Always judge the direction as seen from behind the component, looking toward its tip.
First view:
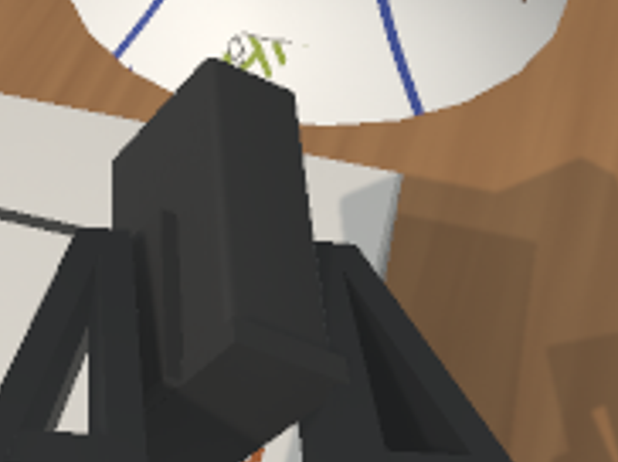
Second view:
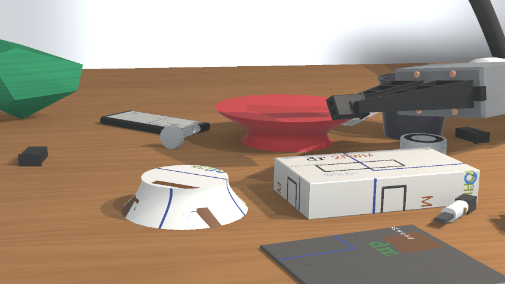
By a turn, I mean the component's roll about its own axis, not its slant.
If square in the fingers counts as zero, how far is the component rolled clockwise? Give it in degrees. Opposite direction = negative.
25
